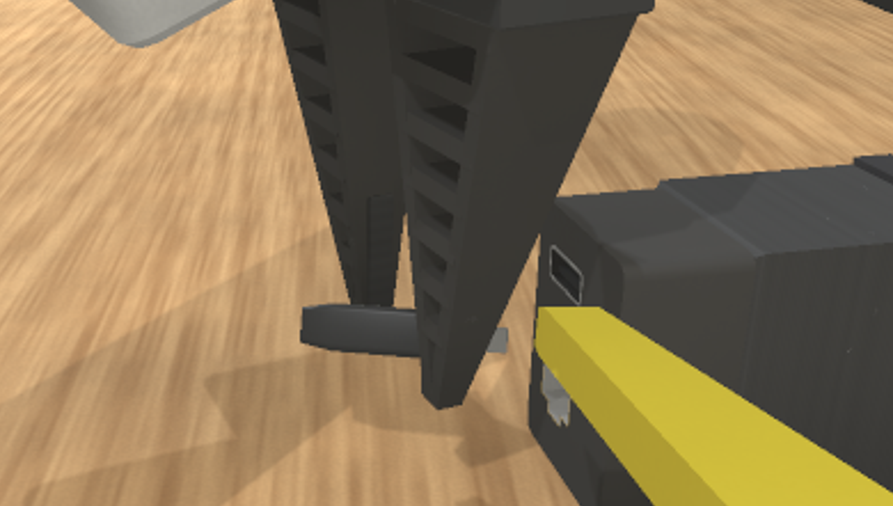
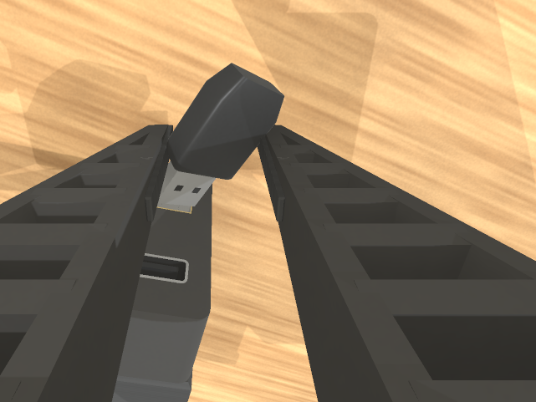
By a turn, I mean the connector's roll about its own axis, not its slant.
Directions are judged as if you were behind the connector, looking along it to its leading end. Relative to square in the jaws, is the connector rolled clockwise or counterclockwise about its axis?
counterclockwise
